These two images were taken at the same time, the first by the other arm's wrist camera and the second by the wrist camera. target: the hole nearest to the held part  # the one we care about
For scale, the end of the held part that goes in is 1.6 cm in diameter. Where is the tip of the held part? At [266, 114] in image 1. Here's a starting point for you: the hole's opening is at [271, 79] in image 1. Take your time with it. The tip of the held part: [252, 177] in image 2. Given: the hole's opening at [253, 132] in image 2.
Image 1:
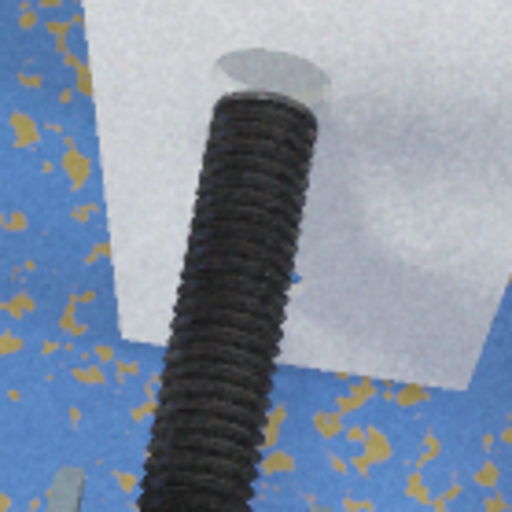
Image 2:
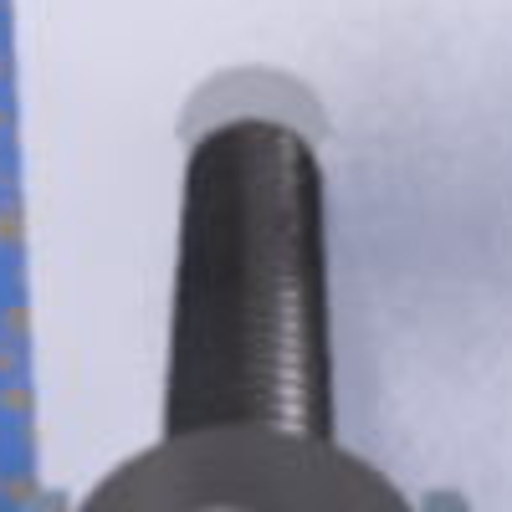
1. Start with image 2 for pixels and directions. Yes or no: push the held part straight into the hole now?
No. Shift the held part 3.7 mm closer to the camera. Then slide it straight in.
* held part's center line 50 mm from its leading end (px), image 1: [205, 444]
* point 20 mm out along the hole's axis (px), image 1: [249, 206]
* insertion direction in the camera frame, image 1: [0.16, -0.93, 0.34]
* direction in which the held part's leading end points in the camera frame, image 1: [0.17, -0.93, 0.33]
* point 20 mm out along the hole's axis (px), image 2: [253, 222]
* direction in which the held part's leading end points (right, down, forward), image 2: [0.01, -0.42, 0.91]
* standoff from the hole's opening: 3.8 mm
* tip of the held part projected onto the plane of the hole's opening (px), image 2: [252, 161]
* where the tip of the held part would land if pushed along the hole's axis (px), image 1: [269, 91]
